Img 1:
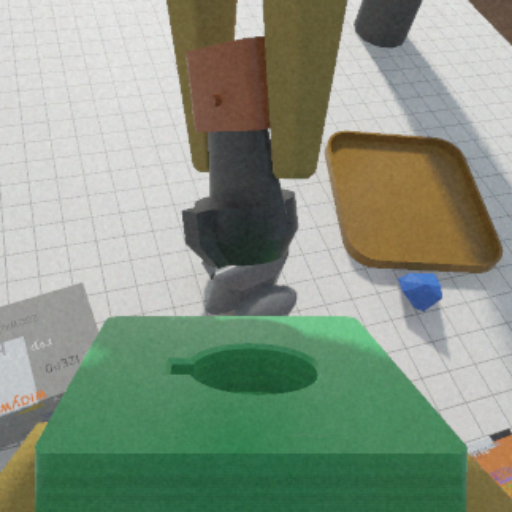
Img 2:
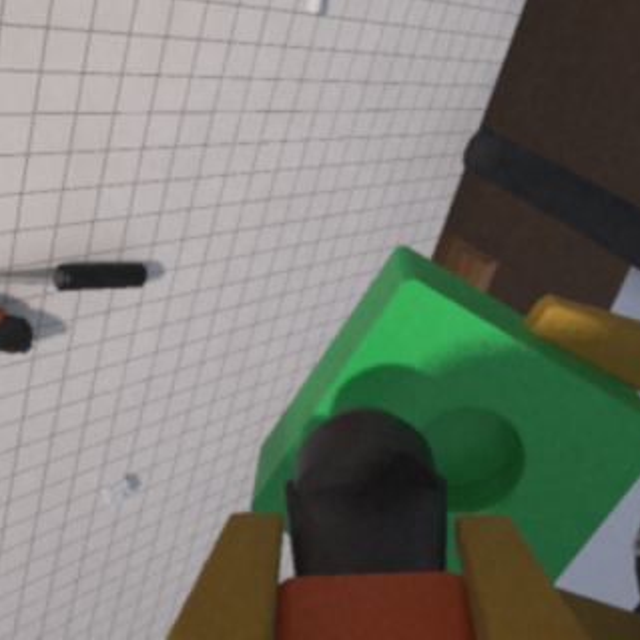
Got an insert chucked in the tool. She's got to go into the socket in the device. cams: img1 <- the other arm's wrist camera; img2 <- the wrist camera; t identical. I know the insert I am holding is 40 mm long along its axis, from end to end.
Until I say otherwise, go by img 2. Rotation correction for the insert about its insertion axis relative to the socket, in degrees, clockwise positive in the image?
+34

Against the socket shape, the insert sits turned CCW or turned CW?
CCW

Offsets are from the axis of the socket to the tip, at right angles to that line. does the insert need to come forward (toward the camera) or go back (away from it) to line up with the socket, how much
back, 15.3 mm

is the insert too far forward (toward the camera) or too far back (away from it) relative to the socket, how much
too far forward, 15.3 mm

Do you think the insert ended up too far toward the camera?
Yes

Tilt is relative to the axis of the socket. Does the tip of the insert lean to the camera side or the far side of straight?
It leans to the camera side, by 8°.

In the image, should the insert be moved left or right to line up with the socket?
Right
